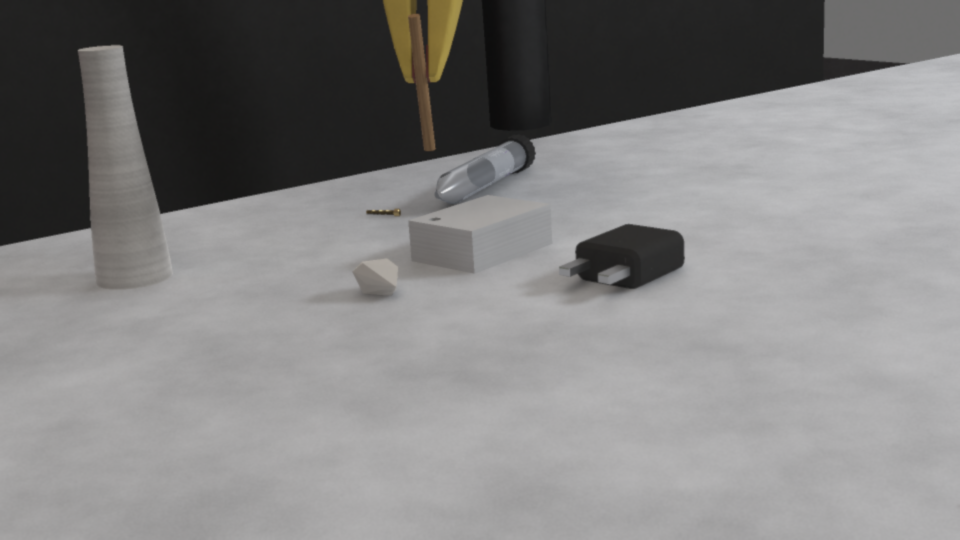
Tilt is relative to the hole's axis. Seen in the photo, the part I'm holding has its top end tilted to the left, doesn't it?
Yes
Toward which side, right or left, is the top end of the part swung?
left
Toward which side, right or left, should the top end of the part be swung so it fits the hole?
right
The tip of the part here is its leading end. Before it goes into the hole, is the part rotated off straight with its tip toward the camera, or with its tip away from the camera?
It's rotated with its tip away from the camera.
